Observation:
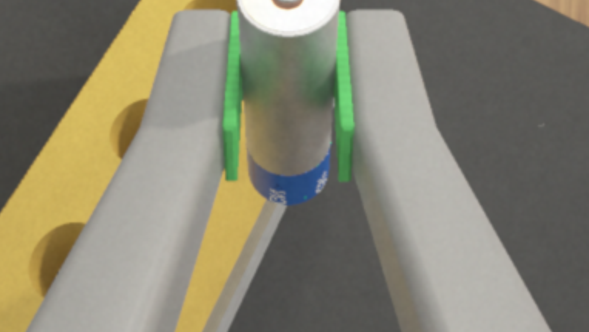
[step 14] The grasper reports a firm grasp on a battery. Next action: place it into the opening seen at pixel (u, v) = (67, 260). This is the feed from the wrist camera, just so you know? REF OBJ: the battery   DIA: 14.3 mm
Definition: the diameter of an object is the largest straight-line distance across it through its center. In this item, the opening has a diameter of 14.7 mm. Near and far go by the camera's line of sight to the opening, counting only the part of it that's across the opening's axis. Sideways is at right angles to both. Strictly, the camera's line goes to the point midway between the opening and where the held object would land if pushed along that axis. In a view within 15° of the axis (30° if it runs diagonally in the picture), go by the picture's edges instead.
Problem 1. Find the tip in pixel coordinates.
(288, 167)
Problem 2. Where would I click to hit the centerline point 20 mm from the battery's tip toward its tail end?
(288, 107)
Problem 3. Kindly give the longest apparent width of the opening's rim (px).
87 px
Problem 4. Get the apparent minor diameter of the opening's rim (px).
70 px
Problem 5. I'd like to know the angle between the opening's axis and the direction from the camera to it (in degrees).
29.3°
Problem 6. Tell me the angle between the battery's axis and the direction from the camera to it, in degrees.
27.8°
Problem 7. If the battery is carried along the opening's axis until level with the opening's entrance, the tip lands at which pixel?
(297, 198)
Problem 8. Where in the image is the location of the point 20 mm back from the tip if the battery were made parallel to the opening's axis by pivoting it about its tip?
(271, 110)
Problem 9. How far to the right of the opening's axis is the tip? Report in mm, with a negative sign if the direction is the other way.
+42
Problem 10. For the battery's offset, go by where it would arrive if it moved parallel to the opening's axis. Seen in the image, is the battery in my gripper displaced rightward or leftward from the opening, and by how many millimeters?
Rightward, 42 mm
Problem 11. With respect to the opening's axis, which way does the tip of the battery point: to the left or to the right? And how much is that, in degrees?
left, 7.4°
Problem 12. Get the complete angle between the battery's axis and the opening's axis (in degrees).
7.9°
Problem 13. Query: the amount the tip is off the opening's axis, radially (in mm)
44 mm
